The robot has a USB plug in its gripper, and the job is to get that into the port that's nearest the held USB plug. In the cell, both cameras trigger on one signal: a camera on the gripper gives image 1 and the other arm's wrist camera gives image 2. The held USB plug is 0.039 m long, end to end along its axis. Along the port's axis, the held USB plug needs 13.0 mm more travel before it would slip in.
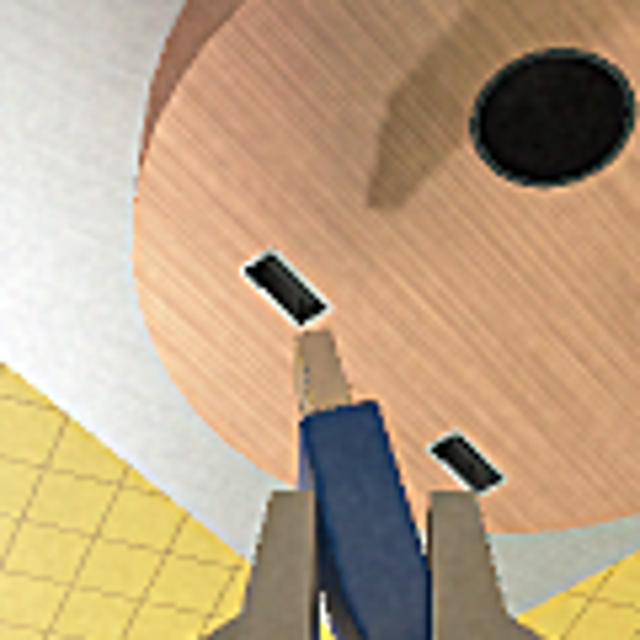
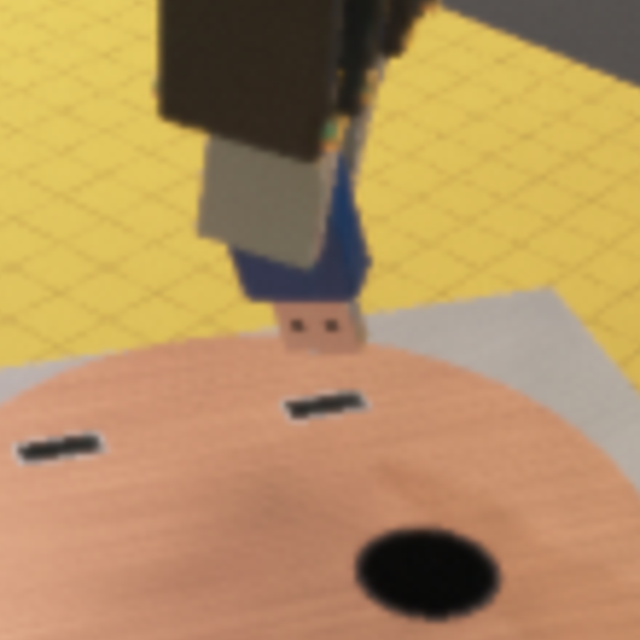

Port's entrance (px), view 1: (286, 289)
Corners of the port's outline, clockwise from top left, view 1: (242, 270), (271, 251), (329, 307), (300, 325)

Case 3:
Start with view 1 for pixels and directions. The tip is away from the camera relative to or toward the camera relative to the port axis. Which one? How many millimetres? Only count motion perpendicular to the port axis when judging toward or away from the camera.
0.4 mm toward
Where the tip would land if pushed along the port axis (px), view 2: (322, 415)

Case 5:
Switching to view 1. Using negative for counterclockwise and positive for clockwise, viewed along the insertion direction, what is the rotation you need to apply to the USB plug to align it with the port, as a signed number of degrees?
-36°

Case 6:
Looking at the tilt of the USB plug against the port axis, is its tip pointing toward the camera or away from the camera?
Toward

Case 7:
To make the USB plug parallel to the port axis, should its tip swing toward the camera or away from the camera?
Away
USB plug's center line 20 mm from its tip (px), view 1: (353, 509)
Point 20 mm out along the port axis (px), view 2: (333, 294)
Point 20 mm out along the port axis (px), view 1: (290, 403)
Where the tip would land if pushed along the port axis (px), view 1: (308, 285)
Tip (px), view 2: (327, 344)
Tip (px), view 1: (311, 357)

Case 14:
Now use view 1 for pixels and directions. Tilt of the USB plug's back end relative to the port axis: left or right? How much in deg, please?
11° right
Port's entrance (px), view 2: (325, 405)
